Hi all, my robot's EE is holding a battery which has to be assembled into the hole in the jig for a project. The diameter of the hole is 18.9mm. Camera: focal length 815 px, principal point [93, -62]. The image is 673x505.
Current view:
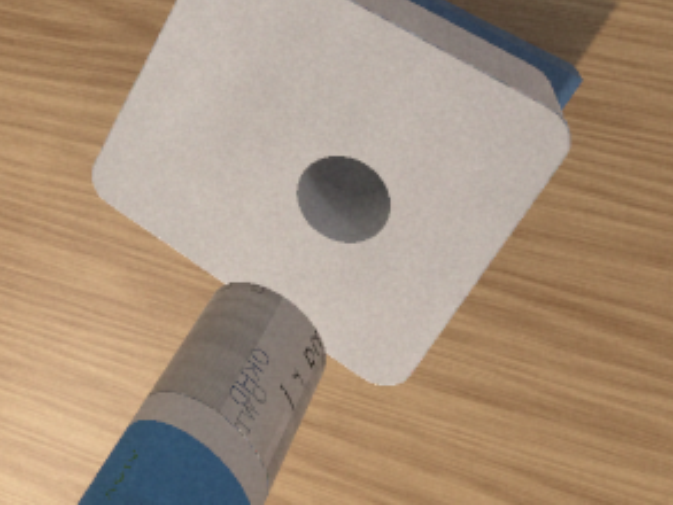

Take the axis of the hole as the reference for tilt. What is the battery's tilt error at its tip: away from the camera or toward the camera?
The tip is off by 17° toward the camera.
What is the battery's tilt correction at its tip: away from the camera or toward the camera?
The tip needs 17° away from the camera.
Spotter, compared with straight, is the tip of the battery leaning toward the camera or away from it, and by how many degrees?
Toward the camera, 17°
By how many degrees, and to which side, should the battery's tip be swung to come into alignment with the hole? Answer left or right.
8 degrees, left
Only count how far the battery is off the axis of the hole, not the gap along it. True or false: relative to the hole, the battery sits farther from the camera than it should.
False
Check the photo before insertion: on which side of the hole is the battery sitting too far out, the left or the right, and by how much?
The left, 5.3 mm
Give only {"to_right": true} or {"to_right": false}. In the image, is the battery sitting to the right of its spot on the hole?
{"to_right": false}
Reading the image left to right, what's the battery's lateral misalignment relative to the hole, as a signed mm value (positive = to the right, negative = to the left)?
-5.3 mm
